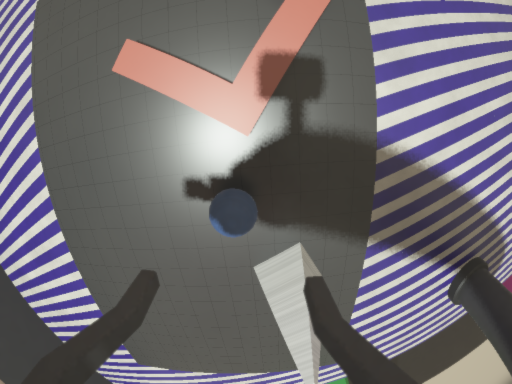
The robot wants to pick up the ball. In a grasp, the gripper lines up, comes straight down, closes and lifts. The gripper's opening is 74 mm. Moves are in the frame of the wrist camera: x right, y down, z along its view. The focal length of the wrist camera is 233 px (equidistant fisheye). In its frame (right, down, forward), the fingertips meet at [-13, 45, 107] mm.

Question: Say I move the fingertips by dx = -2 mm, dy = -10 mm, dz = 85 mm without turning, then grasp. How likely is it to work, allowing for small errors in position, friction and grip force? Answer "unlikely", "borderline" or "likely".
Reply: unlikely
